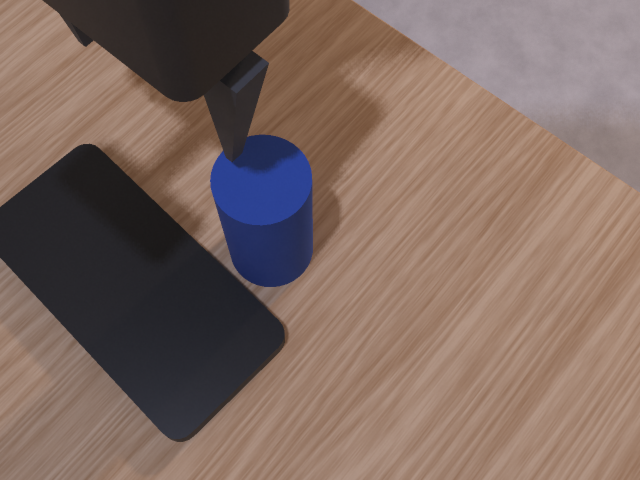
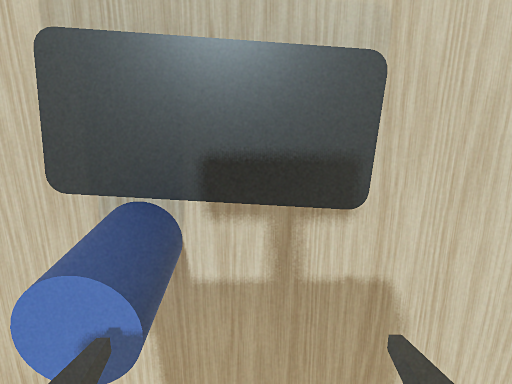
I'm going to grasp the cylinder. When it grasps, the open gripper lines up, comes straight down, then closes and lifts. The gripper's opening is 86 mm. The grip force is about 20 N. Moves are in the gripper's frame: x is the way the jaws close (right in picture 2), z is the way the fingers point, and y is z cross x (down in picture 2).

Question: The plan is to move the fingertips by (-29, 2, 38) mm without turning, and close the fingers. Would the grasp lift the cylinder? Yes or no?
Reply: No

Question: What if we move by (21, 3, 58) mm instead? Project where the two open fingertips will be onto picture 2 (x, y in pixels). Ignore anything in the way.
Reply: (202, 264) and (387, 263)

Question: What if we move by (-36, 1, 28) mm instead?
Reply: (42, 298) and (269, 296)
